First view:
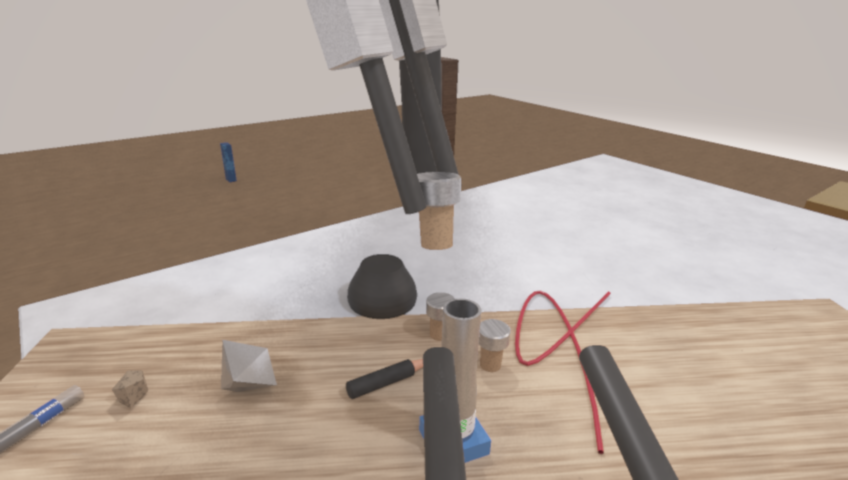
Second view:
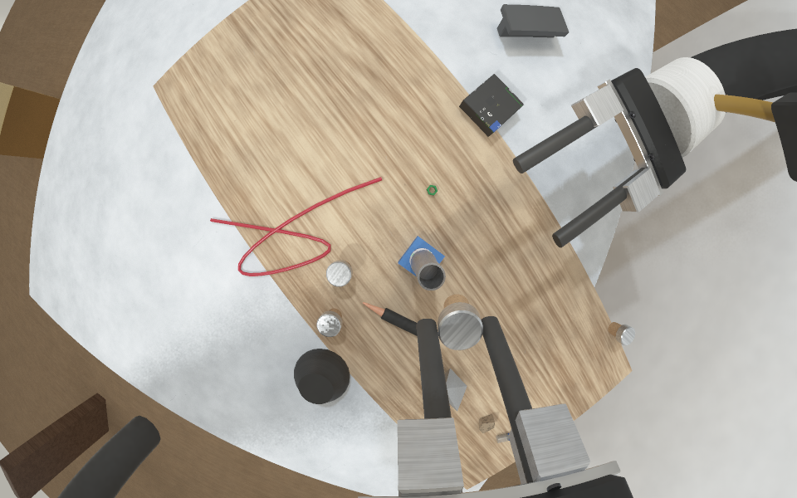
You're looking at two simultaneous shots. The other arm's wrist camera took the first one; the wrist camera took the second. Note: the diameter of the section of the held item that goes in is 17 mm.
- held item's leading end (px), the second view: (456, 306)
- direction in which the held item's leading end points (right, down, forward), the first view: [0.03, 0.96, 0.29]

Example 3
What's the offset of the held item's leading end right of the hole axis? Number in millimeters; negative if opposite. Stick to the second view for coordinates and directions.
11.2

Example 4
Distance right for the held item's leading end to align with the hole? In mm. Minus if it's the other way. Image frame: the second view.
-11.2
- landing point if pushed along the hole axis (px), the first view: (434, 312)
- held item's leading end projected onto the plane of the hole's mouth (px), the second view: (446, 291)

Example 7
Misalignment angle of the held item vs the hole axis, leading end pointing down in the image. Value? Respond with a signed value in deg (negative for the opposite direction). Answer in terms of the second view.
-7

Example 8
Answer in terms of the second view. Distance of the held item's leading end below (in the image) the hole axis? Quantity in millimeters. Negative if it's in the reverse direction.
10.7

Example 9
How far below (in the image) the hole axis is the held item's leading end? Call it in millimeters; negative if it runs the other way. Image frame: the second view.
10.7
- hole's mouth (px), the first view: (462, 308)

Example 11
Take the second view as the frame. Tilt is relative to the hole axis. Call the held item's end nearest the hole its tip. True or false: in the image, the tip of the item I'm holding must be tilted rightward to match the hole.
False

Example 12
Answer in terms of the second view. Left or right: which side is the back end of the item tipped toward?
Left
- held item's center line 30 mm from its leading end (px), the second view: (460, 328)
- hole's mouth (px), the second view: (431, 276)
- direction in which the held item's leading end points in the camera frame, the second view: [0.10, -0.23, 0.97]
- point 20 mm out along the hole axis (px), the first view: (464, 276)
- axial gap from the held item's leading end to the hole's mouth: 39.7 mm
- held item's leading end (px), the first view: (436, 245)
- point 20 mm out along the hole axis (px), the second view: (434, 282)

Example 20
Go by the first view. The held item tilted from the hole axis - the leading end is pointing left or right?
right
